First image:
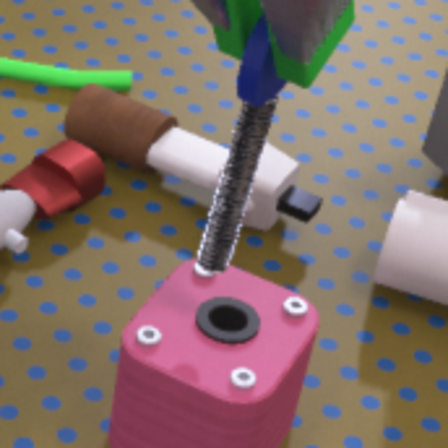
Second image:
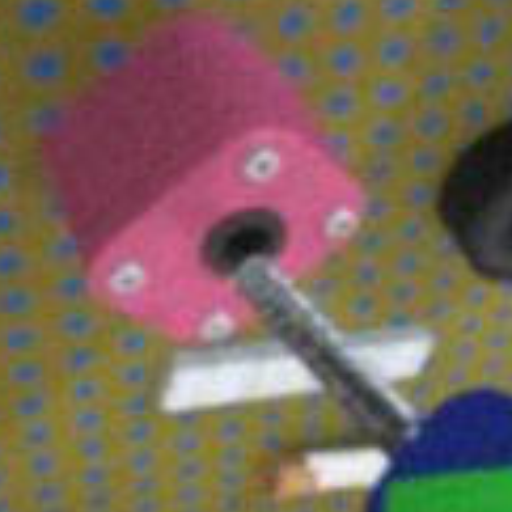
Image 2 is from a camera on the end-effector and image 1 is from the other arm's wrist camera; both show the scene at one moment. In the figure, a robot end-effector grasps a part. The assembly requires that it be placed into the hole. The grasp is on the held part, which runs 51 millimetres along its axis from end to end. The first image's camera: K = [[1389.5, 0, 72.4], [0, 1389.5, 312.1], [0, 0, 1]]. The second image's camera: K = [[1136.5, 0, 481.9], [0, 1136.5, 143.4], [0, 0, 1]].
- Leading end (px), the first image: (211, 266)
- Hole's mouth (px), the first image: (228, 318)
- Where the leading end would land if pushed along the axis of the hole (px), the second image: (228, 226)
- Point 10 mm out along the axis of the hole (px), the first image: (236, 277)
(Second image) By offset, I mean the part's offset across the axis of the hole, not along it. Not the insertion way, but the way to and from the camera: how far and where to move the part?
5.4 mm farther from the camera
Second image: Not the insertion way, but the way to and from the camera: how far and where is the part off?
5.4 mm too close to the camera
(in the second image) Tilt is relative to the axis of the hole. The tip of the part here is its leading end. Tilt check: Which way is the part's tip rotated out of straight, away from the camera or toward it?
The tip is rotated 3° away from the camera.
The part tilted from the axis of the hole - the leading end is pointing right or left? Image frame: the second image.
Left
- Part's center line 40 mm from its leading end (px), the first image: (271, 64)
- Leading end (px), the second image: (252, 274)
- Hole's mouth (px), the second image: (246, 246)
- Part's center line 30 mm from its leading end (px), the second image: (388, 422)
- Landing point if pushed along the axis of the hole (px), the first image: (204, 303)
